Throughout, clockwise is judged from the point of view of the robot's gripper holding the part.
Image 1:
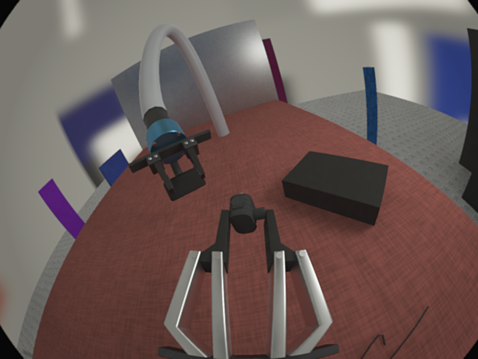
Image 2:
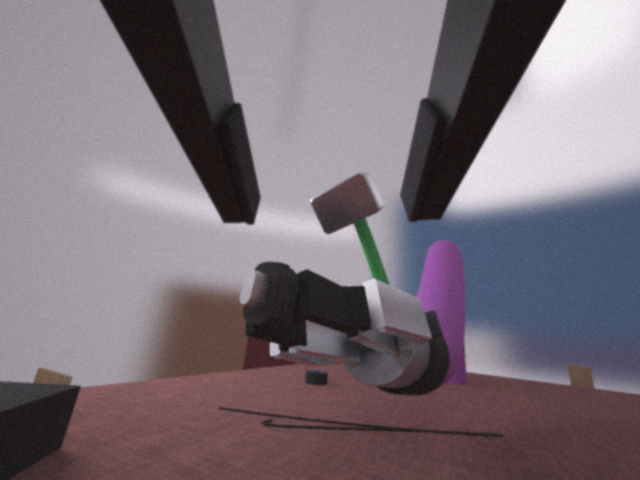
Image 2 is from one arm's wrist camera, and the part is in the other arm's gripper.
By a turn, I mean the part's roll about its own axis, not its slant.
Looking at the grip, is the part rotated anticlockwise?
yes
